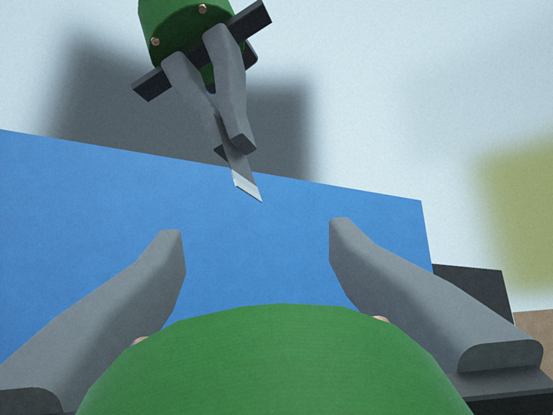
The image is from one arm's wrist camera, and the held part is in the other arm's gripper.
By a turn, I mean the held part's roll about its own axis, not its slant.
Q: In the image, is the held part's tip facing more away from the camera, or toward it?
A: toward
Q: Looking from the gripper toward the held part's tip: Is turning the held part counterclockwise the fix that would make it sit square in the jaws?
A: yes
